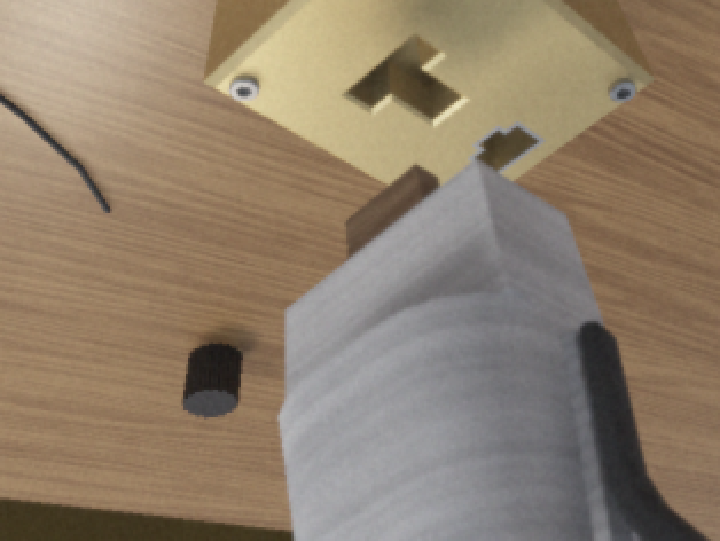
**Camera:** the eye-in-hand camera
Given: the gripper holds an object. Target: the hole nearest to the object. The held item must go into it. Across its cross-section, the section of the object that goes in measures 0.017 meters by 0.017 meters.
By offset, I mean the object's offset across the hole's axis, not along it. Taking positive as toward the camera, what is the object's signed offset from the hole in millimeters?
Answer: -3.4 mm

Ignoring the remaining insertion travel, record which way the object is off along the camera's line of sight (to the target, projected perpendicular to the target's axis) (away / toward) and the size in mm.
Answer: Away, 3.4 mm

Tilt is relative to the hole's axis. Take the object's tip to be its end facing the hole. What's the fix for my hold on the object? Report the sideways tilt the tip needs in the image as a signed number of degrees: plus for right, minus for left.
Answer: 2°

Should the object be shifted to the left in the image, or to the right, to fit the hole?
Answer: It should be shifted to the right.

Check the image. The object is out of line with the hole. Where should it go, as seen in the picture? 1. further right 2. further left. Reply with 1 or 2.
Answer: 1

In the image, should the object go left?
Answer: No

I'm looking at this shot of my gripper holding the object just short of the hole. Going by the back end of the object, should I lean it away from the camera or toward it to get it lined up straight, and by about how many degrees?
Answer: Away from the camera, 2°

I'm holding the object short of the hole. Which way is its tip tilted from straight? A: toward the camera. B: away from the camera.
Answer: B

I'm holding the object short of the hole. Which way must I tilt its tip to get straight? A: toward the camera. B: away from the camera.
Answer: A
